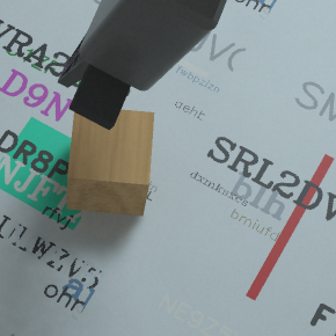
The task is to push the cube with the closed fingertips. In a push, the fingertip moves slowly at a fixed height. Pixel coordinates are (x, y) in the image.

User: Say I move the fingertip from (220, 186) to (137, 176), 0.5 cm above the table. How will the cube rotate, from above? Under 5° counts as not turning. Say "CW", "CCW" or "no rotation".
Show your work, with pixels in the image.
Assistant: In the image, it goes mostly left.
The center of mass is at (109, 161). Projected to the push's height, it's at (108, 173).
The push's line passes through the center of mass.
Pushing left, through the center of mass, slides it with almost no turn.
Answer: no rotation
